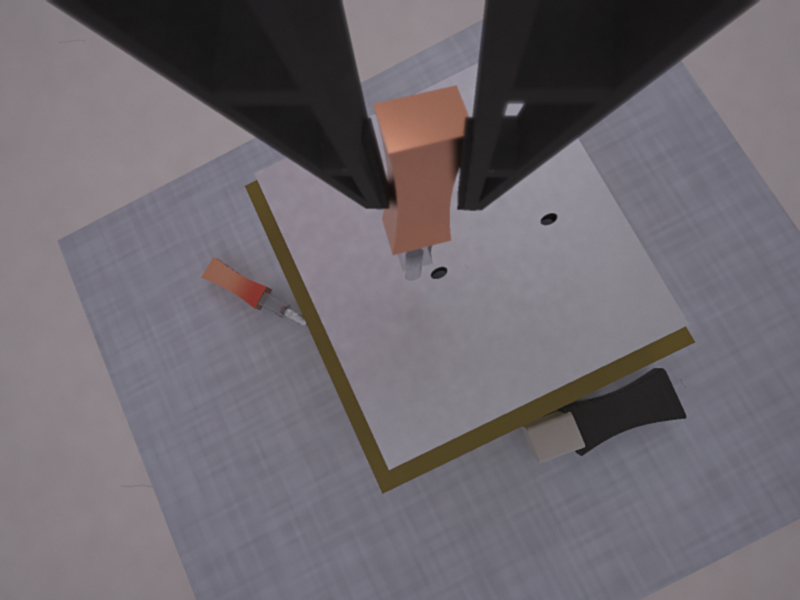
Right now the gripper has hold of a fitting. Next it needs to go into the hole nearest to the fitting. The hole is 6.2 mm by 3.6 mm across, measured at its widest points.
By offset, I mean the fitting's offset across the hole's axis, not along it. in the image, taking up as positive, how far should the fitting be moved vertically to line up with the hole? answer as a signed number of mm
+3.7 mm
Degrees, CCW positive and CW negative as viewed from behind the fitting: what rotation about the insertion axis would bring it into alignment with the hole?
10°
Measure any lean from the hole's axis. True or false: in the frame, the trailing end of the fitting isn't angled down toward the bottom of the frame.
True
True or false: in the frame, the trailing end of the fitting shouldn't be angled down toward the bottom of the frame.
False
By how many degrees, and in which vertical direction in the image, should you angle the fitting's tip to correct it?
11° up
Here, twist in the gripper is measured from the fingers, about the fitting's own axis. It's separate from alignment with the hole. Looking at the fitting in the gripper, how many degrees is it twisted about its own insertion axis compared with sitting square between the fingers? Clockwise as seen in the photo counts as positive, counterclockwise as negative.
-19°
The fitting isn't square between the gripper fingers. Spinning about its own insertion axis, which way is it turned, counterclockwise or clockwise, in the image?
counterclockwise
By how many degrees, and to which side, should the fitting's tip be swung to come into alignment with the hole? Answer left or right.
4 degrees, right
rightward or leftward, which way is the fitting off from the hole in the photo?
leftward
